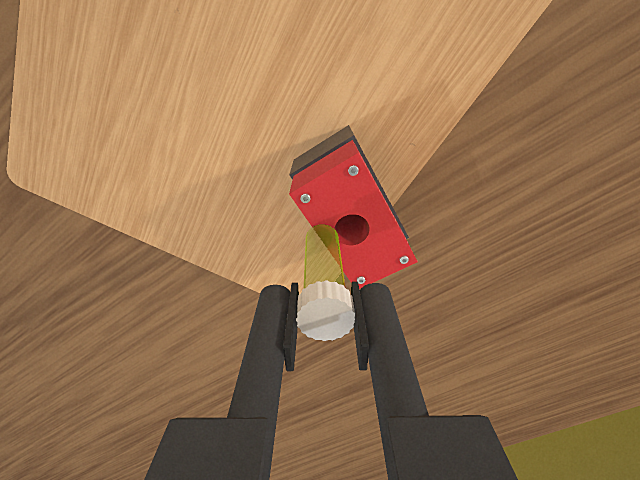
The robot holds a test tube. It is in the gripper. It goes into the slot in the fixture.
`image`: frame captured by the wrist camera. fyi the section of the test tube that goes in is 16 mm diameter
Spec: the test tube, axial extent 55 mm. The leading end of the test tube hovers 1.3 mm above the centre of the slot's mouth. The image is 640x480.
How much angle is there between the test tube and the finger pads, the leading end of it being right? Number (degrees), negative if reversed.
-1.1
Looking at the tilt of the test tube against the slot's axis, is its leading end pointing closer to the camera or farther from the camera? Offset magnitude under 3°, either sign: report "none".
none
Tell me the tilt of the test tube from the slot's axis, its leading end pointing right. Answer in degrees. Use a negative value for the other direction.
-1.0
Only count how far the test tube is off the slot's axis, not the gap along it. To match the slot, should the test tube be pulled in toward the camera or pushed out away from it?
Pulled in
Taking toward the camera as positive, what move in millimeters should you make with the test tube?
1.8 mm
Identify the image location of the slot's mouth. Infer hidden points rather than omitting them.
[351, 230]
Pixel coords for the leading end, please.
[321, 237]
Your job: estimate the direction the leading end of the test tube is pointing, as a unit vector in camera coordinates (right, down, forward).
[-0.01, -0.51, 0.86]
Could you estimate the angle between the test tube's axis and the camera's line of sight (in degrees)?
30.4
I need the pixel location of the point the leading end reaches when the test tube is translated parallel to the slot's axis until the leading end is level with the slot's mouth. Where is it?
[321, 236]
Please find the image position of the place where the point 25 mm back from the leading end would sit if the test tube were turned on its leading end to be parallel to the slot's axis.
[322, 267]
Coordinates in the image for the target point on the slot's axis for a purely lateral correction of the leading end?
[352, 231]
